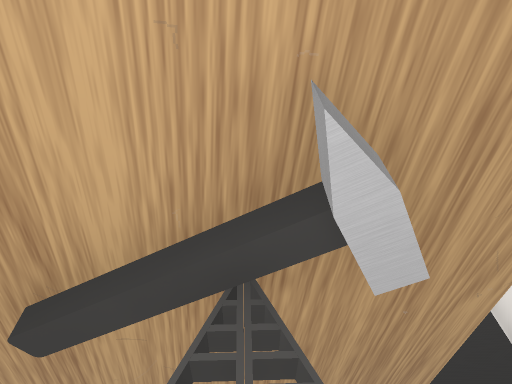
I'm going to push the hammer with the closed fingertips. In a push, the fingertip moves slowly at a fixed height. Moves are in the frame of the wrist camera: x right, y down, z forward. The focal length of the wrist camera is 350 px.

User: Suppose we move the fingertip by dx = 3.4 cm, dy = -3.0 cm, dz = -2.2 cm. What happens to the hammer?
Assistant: It slides, and turns clockwise by about 25° (seen from above).

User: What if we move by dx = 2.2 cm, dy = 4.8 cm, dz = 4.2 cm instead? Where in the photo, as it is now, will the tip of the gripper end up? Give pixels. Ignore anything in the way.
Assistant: (287, 354)
